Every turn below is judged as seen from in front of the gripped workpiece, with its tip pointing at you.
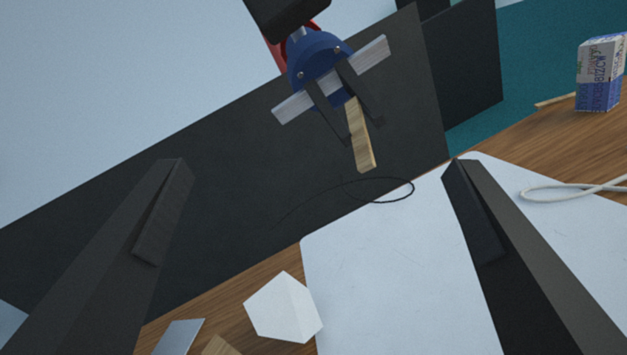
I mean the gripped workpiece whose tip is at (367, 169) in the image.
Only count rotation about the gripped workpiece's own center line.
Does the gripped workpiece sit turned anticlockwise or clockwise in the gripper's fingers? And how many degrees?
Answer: anticlockwise, 15.4°
